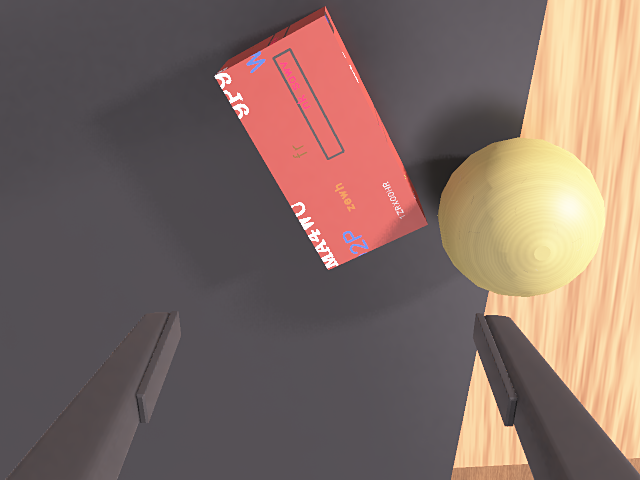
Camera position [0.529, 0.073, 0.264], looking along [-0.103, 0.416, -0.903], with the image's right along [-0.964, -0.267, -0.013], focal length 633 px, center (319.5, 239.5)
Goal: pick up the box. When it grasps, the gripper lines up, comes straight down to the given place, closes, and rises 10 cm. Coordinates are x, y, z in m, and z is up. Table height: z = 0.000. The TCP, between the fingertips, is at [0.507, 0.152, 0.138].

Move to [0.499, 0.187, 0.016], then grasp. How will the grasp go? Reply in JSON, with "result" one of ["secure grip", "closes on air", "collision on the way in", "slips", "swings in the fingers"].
{"result": "slips"}

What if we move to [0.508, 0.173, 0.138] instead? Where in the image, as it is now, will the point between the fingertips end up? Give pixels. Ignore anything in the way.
[301, 391]

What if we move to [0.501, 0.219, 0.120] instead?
[286, 476]

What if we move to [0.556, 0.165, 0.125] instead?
[125, 293]

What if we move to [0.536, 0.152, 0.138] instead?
[204, 294]
